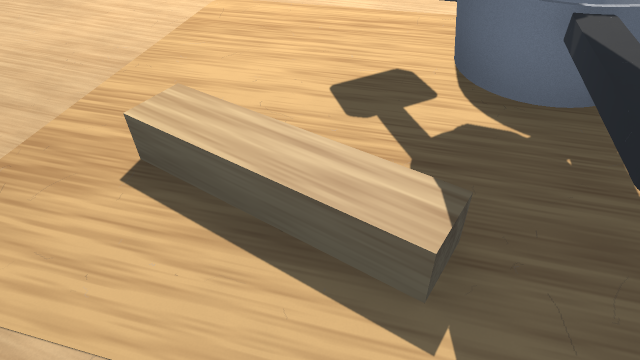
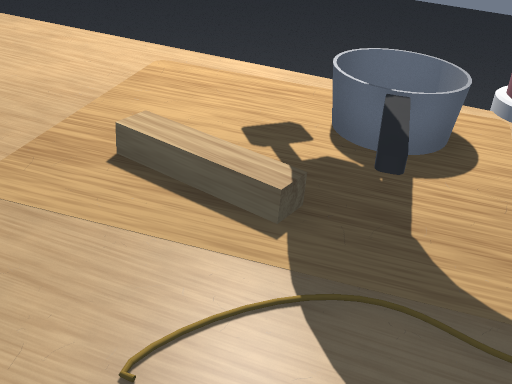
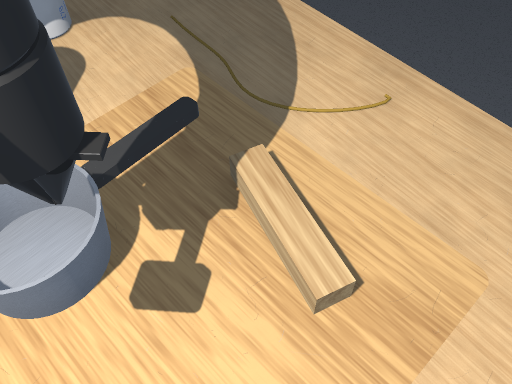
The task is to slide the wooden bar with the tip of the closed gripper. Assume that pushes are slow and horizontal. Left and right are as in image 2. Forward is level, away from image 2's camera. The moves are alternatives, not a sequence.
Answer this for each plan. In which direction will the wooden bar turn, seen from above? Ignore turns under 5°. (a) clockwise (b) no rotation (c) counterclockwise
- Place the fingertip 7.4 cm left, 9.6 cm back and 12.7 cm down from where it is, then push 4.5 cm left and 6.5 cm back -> a
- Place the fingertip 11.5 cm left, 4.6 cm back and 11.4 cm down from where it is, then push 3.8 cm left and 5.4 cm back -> c
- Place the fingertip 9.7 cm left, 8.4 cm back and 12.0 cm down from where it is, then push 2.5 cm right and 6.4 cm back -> a
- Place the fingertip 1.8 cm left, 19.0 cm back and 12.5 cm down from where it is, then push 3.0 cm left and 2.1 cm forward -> b
